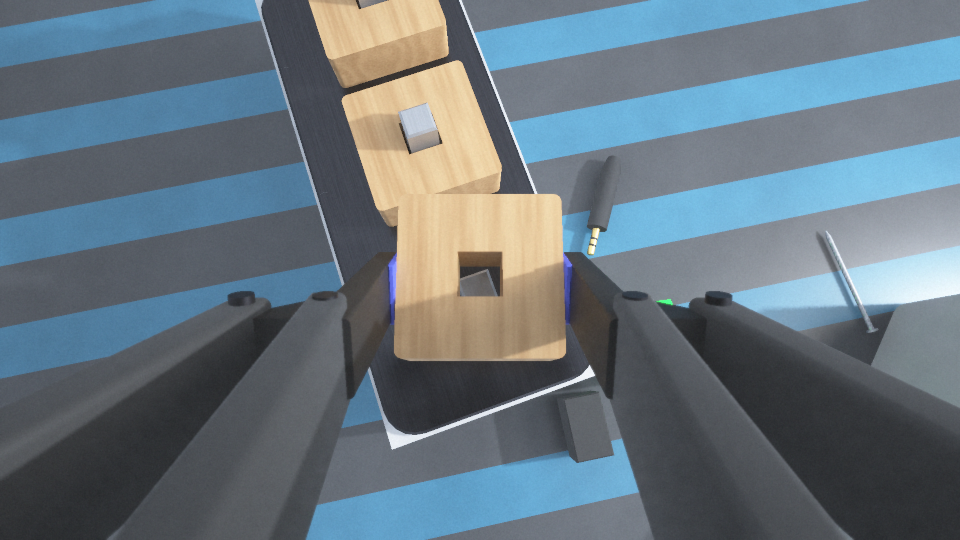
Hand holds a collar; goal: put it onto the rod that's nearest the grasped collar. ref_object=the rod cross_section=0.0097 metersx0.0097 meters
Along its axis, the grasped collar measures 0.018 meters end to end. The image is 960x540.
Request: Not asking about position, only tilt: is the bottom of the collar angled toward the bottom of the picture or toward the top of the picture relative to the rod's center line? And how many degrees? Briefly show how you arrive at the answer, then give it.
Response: Bottom at (480, 286)
10 mm back along its center line: (480, 279)
If it were straight, that would be at (480, 279)
The difference has a component of 0.0 px toward the top of the picture
At about 3.68 px/mm, that's 0.0 / 3.68 = 0.0 mm
Its back end leans asin(0.0 / 10) = 0° that way
Answer: 0°
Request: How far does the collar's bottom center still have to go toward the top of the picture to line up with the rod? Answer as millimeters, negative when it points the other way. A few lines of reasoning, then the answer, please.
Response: Bottom at (480, 286), rod at (477, 289)
Gap along the axis ≈ 1.8 mm
Pushed straight on, it lands at (480, 287)
Its miss has a component of 2.2 px toward the top of the picture
Scale that way ≈ 3.42 px/mm
Offset = 2.2 / 3.42 = 0.6 mm
Answer: -0.6
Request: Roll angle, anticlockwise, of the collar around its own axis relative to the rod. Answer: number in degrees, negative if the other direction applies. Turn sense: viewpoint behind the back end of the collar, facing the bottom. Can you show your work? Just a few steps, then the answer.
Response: Across its bottom, its midline runs from (406, 286) to (553, 286)
Matched to the rod, that would run from (409, 310) to (549, 262)
So it's rolled about 19° clockwise
Answer: -19
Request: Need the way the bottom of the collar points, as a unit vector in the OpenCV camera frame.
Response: [0.00, 0.20, 0.98]
